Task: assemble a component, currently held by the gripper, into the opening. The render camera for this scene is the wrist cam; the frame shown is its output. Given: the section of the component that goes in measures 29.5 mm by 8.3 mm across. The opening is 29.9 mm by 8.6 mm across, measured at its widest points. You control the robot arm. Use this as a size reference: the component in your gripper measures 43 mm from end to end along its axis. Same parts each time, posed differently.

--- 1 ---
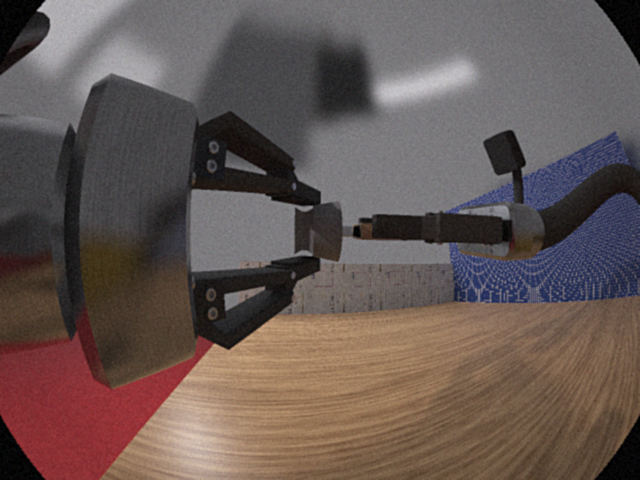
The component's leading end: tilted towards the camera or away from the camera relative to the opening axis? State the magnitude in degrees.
0°

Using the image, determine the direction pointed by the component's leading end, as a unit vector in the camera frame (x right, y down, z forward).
[1.00, 0.01, 0.06]

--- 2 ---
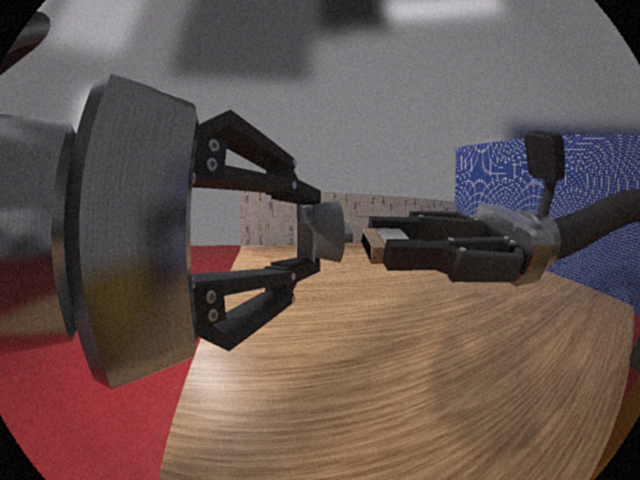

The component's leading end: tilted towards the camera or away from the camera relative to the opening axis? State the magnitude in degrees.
3° away

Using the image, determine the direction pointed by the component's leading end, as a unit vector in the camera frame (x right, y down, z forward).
[0.99, -0.01, 0.12]

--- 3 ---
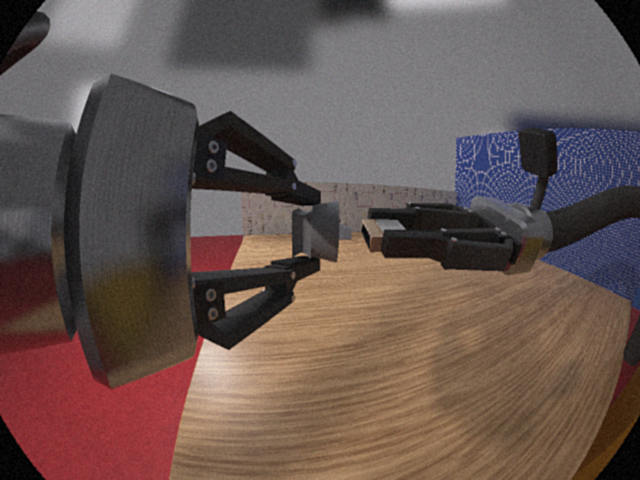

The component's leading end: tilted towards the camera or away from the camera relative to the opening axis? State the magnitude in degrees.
4° towards

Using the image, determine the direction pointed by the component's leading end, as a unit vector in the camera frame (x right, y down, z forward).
[1.00, 0.03, -0.01]

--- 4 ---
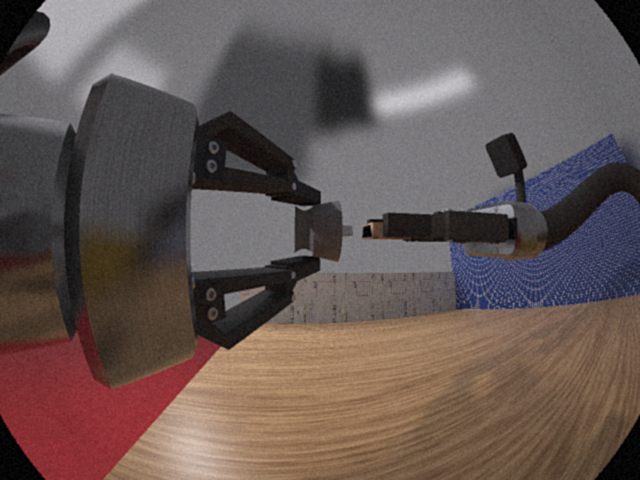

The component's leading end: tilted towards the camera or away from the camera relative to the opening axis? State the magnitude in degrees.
0°

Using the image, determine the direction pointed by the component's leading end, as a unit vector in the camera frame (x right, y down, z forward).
[1.00, 0.01, 0.06]

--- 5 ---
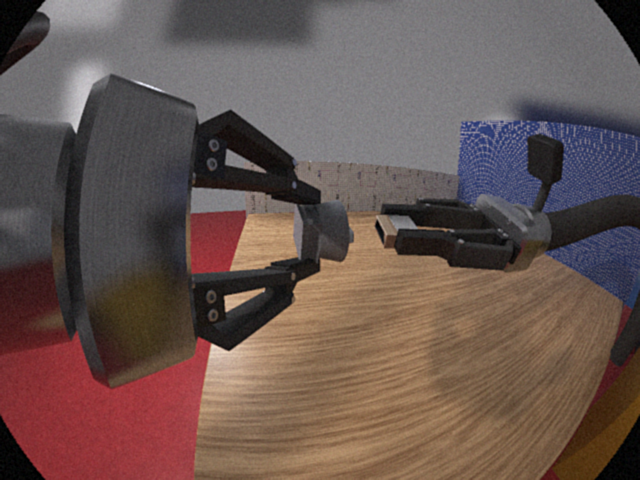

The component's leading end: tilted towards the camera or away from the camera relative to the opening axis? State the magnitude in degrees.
11° away

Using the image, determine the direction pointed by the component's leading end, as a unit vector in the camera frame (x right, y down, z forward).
[0.97, -0.02, 0.24]
